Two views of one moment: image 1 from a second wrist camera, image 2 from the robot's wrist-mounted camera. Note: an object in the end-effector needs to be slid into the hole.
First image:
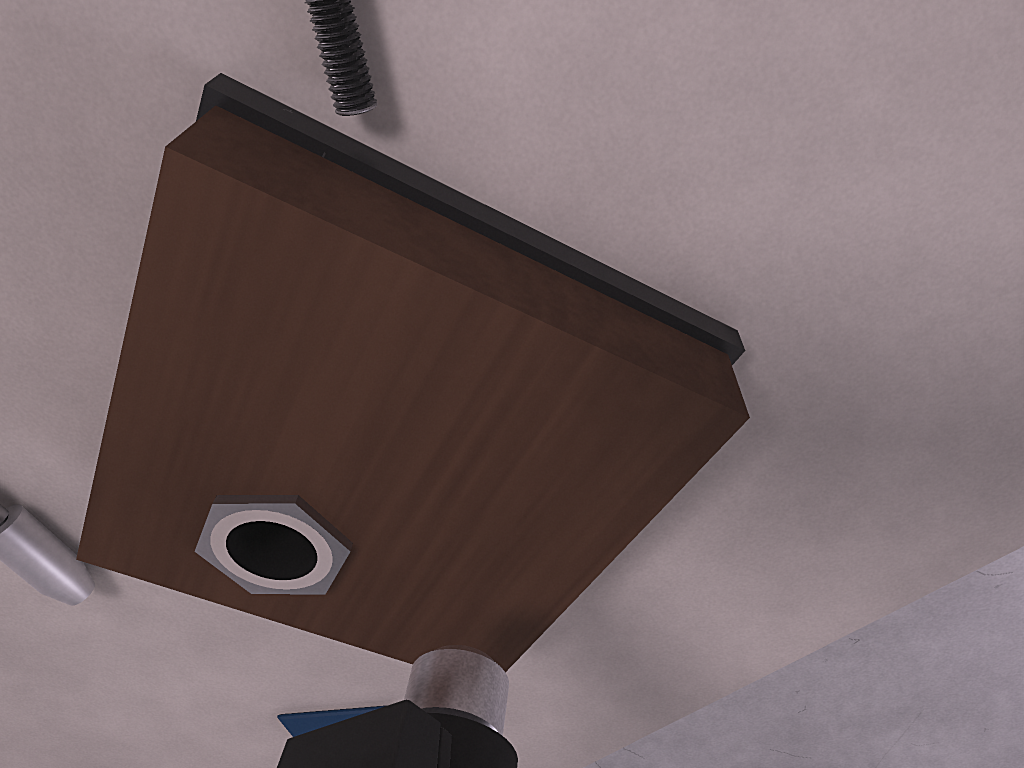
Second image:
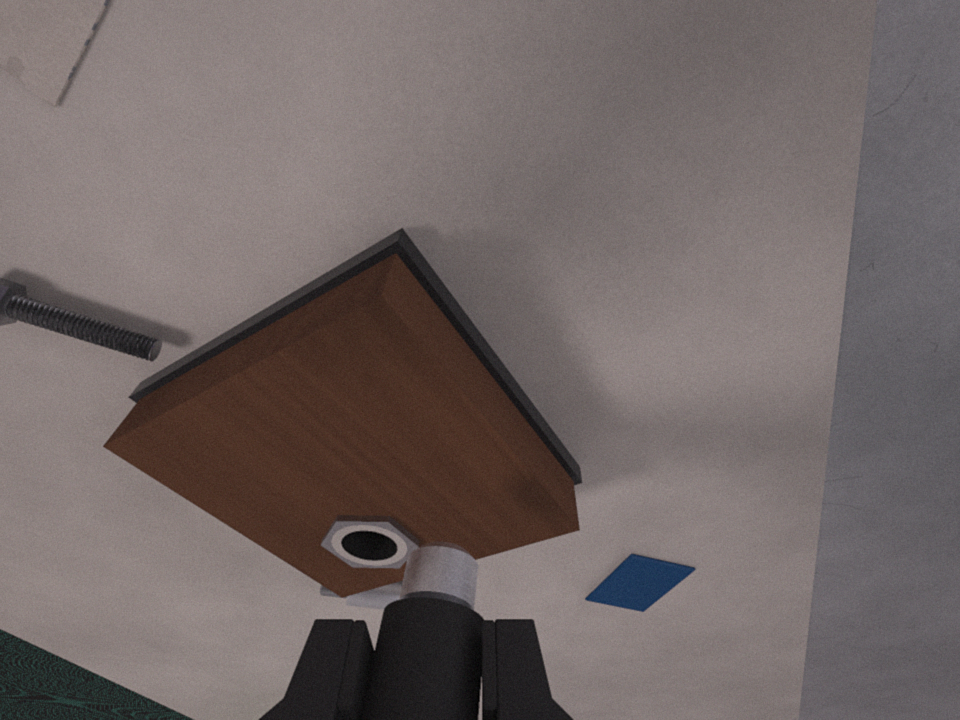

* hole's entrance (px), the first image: [271, 551]
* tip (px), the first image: [462, 665]
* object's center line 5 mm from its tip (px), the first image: [457, 694]
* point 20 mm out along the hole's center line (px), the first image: [231, 655]
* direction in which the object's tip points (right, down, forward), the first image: [0.11, -0.58, 0.80]
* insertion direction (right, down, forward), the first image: [0.04, -0.61, 0.79]
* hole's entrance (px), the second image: [369, 546]
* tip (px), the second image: [444, 553]
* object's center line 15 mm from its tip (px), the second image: [433, 624]
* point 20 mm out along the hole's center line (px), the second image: [353, 619]
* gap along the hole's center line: 16 mm
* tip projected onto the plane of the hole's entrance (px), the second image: [450, 492]
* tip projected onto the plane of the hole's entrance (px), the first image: [471, 581]
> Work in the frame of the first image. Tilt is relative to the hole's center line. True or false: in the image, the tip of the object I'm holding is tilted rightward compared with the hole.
True
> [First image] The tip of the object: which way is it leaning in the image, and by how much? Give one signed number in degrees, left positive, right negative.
-4°
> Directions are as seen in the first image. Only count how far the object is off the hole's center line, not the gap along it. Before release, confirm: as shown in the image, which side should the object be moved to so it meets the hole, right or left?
Left
